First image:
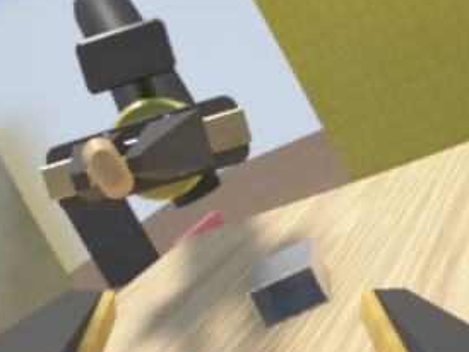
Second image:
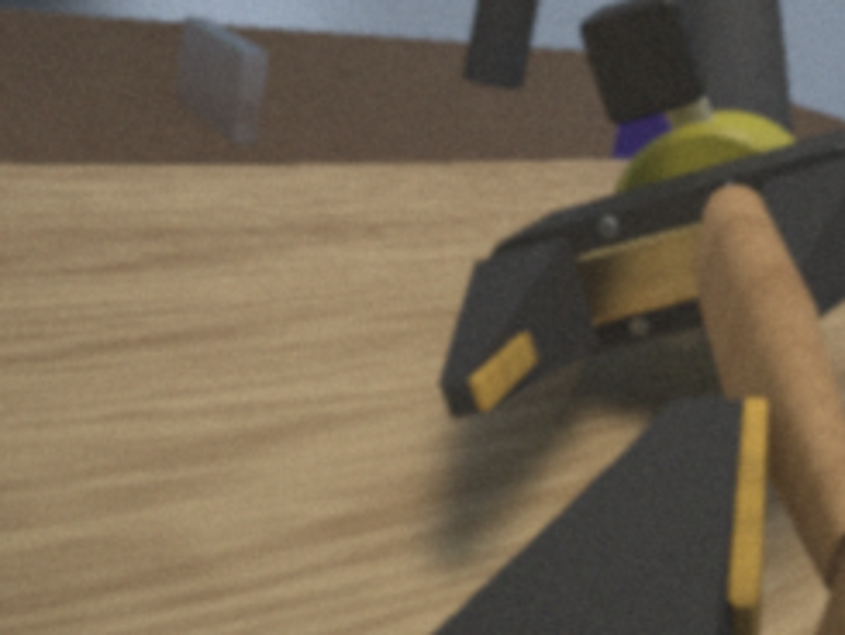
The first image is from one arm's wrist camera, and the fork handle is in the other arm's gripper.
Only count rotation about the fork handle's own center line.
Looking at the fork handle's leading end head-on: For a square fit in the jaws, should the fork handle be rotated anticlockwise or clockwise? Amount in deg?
clockwise, 15.6°
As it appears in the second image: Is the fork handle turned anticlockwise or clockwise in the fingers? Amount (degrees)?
clockwise, 15.6°
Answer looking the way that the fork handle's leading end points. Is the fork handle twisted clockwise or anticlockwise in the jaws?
clockwise
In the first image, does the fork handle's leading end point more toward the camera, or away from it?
toward
